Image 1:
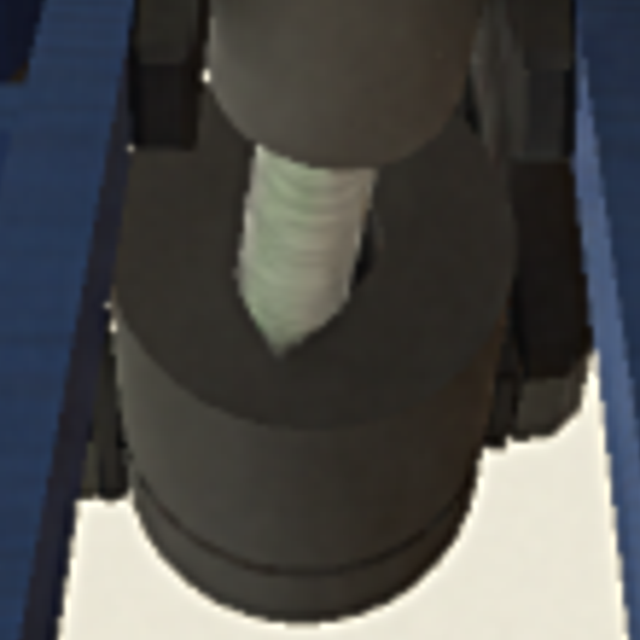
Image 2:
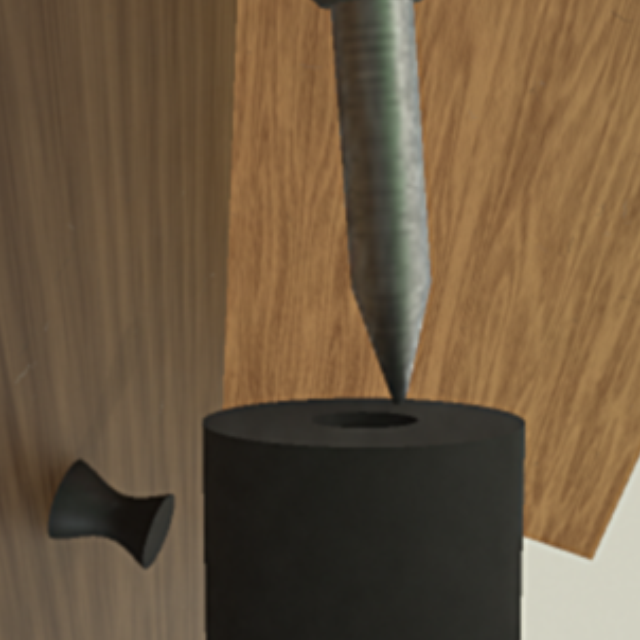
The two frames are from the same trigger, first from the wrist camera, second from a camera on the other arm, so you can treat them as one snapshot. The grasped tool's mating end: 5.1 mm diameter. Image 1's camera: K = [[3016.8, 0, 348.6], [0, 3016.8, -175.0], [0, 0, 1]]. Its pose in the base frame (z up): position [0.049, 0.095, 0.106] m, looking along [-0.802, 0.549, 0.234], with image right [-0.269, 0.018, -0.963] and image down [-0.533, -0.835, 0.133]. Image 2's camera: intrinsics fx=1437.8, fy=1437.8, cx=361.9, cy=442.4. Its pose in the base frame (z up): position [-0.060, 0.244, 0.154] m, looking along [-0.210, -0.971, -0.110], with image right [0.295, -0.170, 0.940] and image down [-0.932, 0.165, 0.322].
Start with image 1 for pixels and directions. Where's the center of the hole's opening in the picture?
(311, 236)

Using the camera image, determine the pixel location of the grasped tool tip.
(280, 350)

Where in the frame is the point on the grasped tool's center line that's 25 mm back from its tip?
(330, 80)

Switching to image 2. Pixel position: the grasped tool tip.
(399, 403)

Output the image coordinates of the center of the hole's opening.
(363, 419)

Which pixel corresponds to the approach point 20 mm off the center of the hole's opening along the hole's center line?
(365, 83)

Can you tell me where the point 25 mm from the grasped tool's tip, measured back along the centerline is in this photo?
(371, 4)

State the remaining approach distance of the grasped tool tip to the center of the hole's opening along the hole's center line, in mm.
0 mm

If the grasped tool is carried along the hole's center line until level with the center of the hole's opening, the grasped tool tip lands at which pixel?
(399, 406)

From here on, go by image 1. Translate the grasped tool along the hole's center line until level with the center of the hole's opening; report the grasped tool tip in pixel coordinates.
(280, 351)

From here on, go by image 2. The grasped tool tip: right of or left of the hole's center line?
Right

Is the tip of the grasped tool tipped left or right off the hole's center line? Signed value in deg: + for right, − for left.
4

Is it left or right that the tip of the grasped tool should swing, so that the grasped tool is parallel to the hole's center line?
Left

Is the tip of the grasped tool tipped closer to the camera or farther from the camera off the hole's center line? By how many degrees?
Farther, 1 degree

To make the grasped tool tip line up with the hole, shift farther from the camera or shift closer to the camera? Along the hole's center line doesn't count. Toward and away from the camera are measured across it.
Closer

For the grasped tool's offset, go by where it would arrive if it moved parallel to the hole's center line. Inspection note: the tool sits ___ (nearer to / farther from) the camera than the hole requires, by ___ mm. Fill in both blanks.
Farther from, 6 mm

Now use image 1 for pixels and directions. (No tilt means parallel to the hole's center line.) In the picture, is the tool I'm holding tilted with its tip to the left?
Yes

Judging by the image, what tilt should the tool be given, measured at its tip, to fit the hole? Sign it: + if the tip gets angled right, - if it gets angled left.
4°
